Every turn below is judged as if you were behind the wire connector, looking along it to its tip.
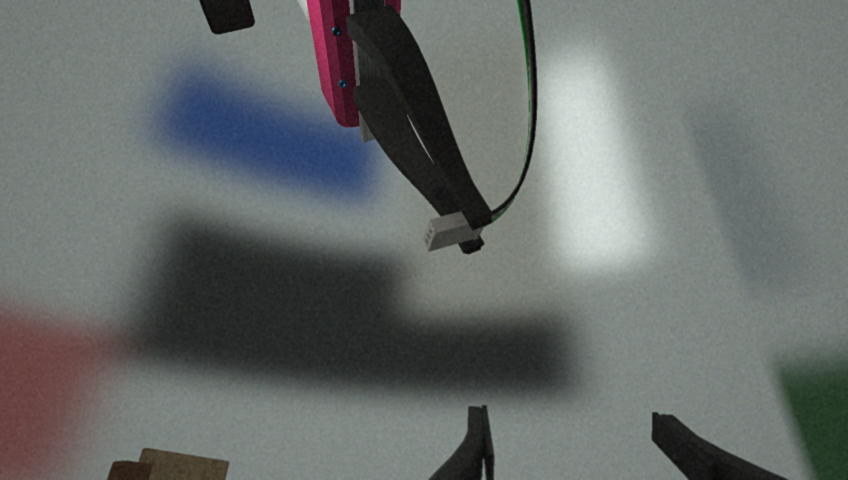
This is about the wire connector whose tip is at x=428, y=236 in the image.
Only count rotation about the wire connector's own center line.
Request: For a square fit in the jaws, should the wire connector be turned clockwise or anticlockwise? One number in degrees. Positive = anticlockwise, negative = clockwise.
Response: -1
